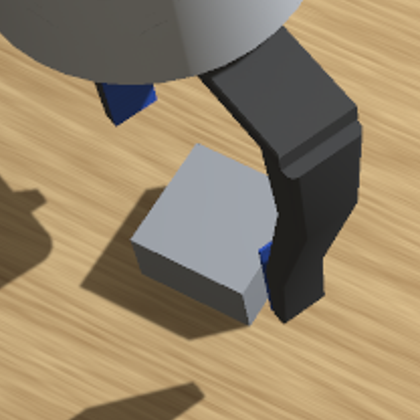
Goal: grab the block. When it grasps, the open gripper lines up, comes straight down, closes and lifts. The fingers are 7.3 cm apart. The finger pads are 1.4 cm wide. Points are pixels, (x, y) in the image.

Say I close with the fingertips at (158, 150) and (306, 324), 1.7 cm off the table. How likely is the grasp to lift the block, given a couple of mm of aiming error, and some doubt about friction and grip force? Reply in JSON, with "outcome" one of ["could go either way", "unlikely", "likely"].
{"outcome": "likely"}
